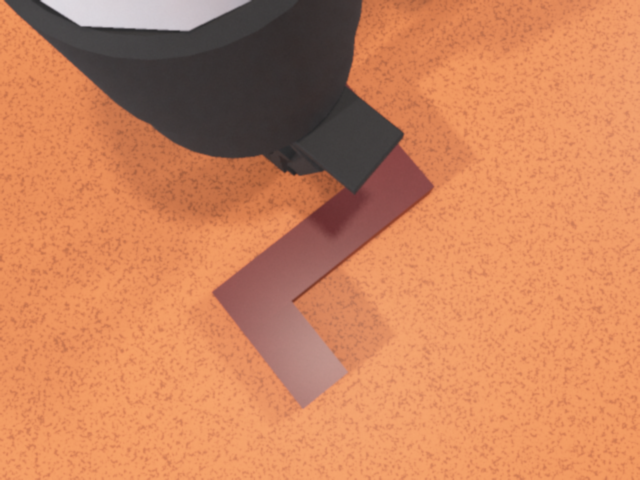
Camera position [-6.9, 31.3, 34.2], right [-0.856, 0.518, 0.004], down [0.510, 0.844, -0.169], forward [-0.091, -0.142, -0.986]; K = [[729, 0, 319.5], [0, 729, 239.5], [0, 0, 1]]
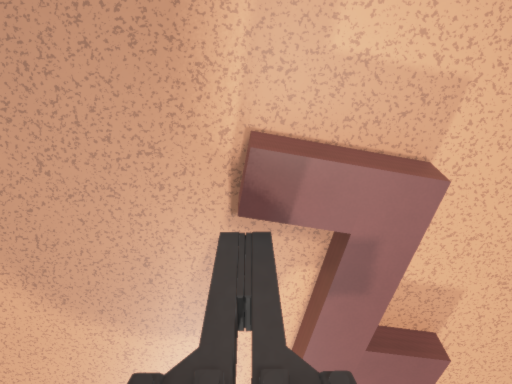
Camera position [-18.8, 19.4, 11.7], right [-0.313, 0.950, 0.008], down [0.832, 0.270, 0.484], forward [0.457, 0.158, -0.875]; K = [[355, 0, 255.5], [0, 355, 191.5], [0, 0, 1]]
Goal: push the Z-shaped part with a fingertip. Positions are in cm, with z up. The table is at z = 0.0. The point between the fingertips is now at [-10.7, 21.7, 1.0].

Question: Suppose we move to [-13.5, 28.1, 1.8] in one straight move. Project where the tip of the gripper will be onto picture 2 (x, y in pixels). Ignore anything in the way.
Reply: [442, 247]

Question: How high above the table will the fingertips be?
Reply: 1.8 cm

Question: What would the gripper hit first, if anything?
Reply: The Z-shaped part
